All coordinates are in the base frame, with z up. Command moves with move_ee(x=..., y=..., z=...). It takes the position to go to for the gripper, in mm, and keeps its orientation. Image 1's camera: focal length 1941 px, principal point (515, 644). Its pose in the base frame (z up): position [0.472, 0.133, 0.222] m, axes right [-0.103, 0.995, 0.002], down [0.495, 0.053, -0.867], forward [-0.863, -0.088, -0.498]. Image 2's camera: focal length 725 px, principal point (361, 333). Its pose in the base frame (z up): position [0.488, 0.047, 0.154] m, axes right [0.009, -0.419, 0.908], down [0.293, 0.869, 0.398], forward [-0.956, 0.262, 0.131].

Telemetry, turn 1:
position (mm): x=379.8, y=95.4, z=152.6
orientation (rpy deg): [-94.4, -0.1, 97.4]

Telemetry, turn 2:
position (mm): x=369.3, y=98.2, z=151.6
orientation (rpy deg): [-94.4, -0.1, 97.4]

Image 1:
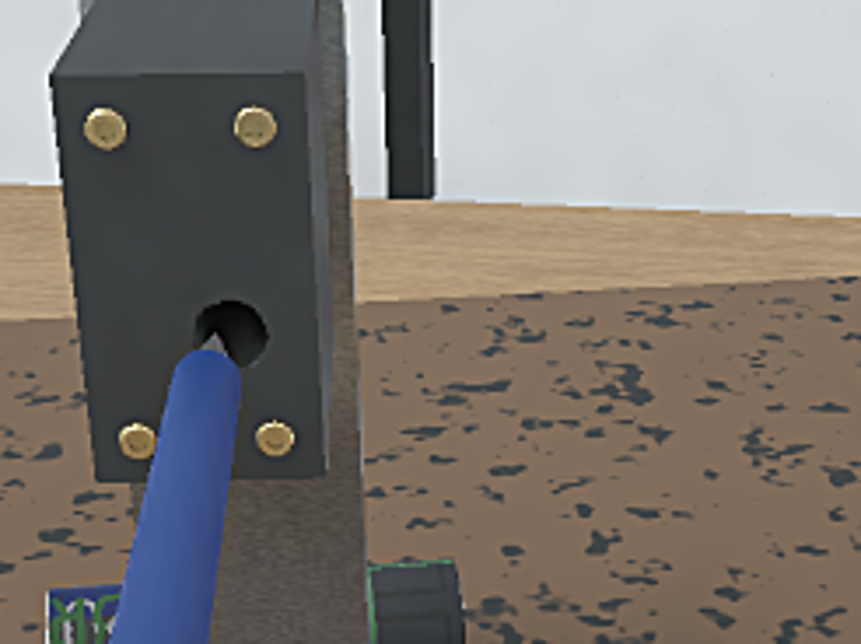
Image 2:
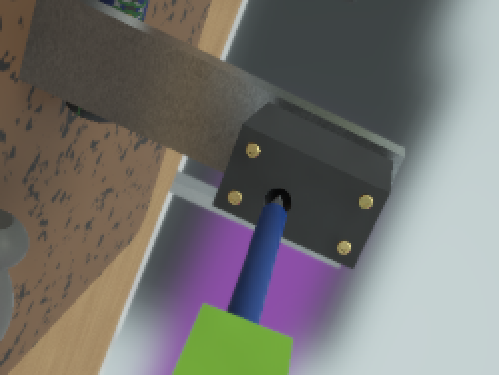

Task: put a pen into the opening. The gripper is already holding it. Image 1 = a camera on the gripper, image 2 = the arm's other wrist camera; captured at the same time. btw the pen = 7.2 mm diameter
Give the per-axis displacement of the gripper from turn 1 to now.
x=-10.5, y=2.8, z=-1.0
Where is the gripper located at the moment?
x=369.3, y=98.2, z=151.6
